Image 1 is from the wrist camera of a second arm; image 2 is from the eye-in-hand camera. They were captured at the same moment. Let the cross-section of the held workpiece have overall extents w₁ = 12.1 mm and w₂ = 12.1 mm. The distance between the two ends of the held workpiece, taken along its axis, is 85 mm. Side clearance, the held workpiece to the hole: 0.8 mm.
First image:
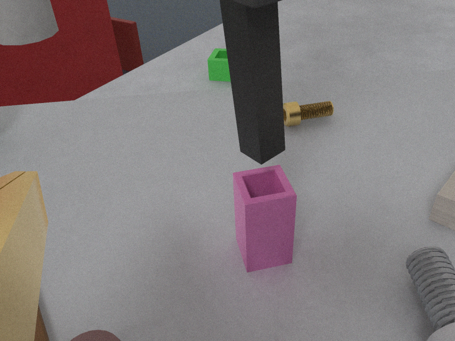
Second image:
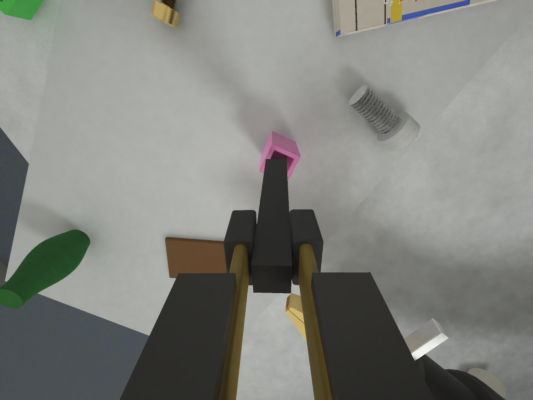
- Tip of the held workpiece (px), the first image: [262, 150]
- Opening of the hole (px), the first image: [263, 183]
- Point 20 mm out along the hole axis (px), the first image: [263, 140]
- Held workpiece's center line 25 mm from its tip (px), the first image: [257, 92]
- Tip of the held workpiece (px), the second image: [276, 168]
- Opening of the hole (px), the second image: [279, 164]
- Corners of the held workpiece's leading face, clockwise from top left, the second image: [265, 158], [286, 158], [286, 177], [266, 177]
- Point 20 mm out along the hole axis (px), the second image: [280, 175]
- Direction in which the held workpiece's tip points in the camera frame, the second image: [0.05, -0.51, 0.86]
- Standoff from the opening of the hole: 13.4 mm
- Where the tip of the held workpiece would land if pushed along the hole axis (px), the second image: [275, 161]
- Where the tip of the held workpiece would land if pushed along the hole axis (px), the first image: [262, 178]
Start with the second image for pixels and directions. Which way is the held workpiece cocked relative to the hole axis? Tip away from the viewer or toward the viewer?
Toward
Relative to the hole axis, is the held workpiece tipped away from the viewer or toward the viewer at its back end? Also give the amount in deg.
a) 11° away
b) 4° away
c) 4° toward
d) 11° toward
b
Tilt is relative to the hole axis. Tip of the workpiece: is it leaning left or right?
Right.
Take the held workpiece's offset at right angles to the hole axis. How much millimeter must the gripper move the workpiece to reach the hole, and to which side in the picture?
2.4 mm to the right
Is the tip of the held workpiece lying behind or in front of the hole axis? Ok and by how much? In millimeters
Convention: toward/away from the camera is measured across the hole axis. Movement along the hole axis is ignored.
1.9 mm in front
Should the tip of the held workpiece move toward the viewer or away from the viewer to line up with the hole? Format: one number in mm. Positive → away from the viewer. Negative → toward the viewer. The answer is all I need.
1.9
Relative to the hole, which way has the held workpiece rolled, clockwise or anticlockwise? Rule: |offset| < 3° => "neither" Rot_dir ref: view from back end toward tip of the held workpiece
Anticlockwise
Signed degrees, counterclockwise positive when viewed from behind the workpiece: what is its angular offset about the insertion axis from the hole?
+26
